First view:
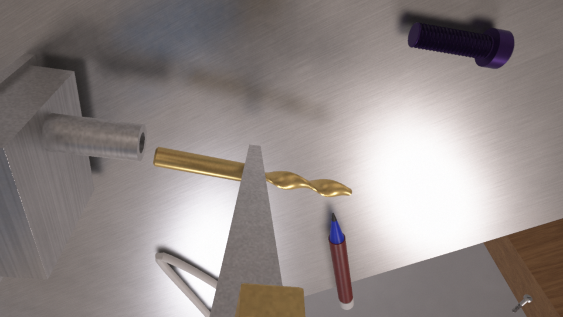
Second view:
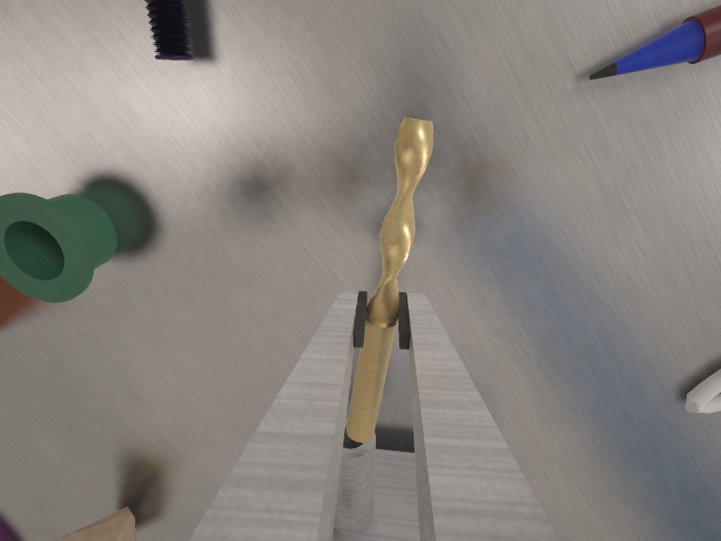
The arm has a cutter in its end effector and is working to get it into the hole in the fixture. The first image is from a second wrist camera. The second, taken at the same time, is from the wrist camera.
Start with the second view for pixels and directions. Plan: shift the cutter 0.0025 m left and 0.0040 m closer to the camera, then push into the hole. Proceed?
Not yet. That move goes the wrong way. Tilt the cutter's rear end 8° left, pivoting on its leading end. Shift the cutter 0.0025 m left and 0.0040 m farther from the camera. Then push it straight in.
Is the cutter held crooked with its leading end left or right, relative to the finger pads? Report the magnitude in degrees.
8° left
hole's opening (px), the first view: (142, 142)
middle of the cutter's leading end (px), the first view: (154, 156)
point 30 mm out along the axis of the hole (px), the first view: (219, 151)
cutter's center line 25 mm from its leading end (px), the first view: (218, 167)
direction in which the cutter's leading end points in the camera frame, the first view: [-0.95, -0.19, -0.25]
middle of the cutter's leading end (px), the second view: (359, 433)
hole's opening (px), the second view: (350, 437)
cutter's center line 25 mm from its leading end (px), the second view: (373, 358)
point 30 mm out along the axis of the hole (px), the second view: (350, 352)
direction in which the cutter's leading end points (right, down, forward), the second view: [-0.14, 0.92, 0.37]
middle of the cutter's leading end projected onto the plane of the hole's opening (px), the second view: (359, 448)
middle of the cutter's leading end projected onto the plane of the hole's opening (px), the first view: (140, 154)
